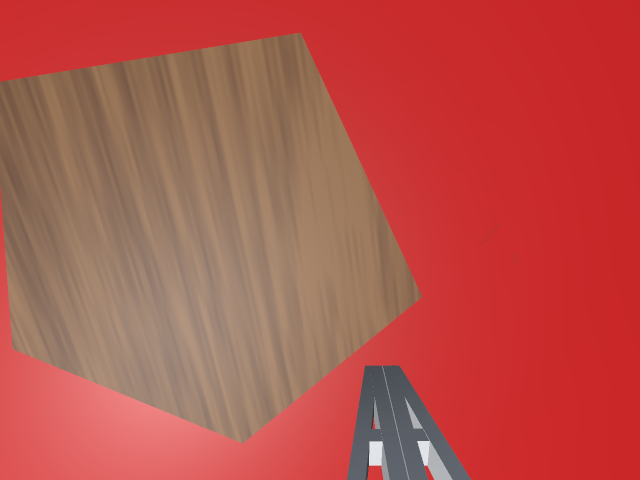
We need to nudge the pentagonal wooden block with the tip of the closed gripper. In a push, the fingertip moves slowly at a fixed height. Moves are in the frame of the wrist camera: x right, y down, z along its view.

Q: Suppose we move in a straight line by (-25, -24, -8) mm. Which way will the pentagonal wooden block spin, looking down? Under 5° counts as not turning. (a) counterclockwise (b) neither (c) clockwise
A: b

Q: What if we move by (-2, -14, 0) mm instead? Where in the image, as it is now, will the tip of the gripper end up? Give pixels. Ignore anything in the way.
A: (374, 320)
